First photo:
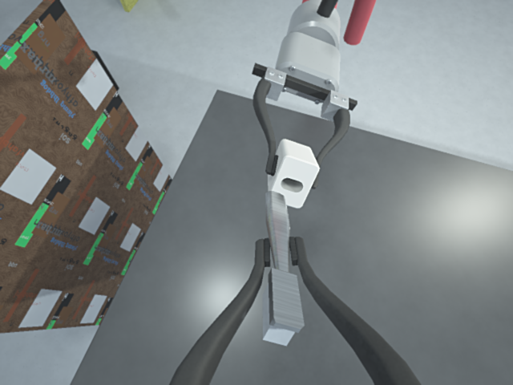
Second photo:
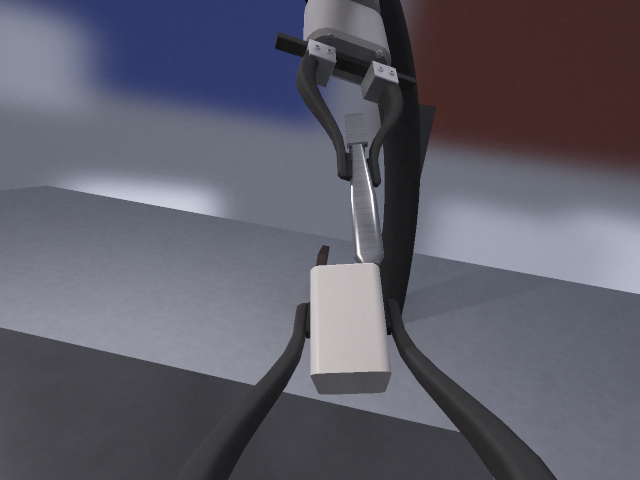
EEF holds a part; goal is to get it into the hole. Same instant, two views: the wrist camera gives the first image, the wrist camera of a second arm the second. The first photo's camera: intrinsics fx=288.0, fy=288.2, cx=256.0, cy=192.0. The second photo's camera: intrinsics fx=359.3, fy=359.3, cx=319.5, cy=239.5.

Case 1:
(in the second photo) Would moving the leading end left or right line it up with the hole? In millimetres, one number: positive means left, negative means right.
10.5
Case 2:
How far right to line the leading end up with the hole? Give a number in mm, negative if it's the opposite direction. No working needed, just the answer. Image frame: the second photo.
-10.5
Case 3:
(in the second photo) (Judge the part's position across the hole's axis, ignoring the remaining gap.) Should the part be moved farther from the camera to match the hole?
No
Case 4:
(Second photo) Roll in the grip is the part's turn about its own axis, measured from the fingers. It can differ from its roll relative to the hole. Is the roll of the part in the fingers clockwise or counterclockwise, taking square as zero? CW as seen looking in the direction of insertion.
clockwise
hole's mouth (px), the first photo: (291, 185)
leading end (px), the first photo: (275, 194)
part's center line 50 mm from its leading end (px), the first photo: (279, 240)
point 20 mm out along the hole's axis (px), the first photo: (294, 199)
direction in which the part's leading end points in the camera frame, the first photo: [0.02, -0.44, 0.90]
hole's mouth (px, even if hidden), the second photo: (346, 286)
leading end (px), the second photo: (369, 265)
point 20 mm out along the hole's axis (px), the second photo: (343, 244)
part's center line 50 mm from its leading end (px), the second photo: (360, 178)
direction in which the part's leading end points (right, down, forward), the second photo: [0.02, 0.84, -0.54]
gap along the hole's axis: 11.6 mm
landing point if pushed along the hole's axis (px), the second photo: (372, 289)
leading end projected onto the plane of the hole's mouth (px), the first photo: (274, 186)
